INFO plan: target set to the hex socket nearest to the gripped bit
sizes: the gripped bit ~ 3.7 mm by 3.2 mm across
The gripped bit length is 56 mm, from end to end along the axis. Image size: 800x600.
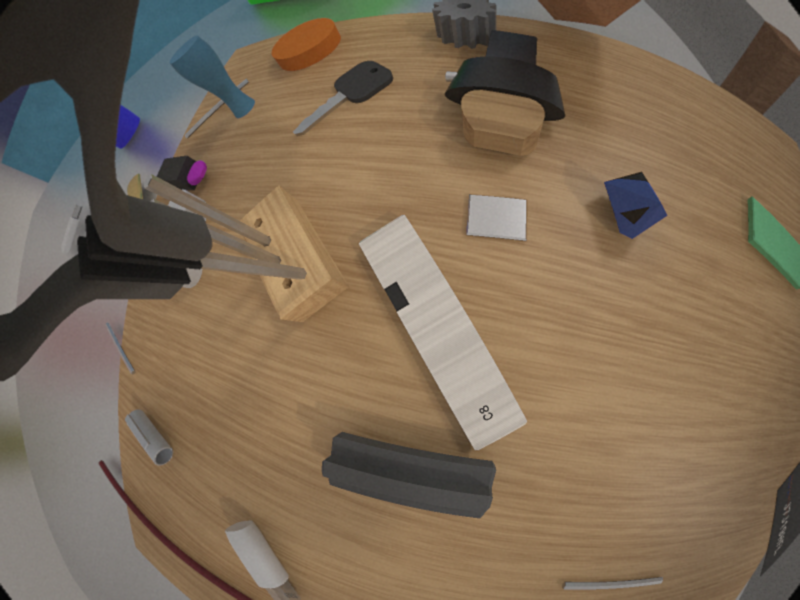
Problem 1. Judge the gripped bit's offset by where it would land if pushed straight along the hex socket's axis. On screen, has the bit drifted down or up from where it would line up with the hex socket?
Up
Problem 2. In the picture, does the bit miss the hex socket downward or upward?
It misses upward in the picture.
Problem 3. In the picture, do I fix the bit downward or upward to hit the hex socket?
Fix it downward in the picture.
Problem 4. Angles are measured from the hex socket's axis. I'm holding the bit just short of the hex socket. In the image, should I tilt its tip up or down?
Down
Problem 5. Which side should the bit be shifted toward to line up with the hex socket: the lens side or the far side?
the far side
